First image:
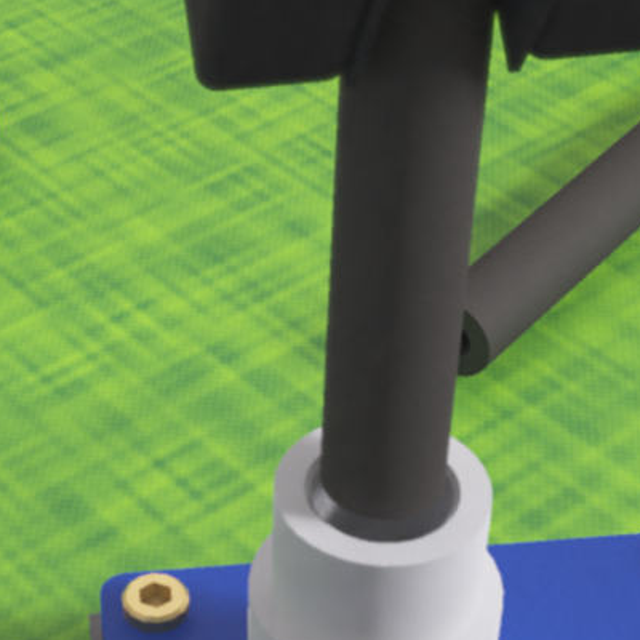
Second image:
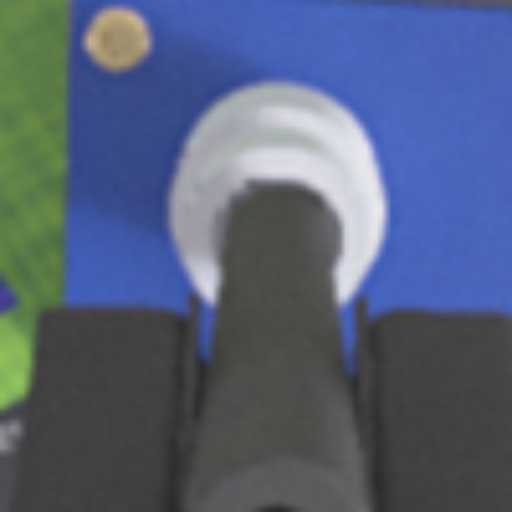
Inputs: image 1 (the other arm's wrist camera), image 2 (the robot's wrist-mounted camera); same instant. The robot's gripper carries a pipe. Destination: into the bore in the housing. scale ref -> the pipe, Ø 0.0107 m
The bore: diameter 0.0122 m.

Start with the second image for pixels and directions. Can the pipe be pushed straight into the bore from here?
Yes. It's lined up and straight, so push it straight in.
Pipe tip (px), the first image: (382,476)
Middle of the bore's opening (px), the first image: (382,488)
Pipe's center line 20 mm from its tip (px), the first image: (396,289)
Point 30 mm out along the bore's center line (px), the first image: (403,199)
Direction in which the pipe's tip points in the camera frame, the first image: [0.04, 0.75, 0.65]
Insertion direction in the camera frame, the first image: [0.04, 0.75, 0.65]
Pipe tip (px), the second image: (276,239)
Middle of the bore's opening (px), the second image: (276,239)
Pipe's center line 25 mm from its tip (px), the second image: (276,307)
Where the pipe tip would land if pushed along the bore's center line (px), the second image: (277,237)
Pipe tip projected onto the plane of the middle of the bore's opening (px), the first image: (381,486)
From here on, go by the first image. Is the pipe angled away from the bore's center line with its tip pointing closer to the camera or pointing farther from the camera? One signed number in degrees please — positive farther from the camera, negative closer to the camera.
0
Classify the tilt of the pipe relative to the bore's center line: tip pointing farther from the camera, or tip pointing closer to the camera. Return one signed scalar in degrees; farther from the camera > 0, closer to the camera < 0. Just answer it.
0
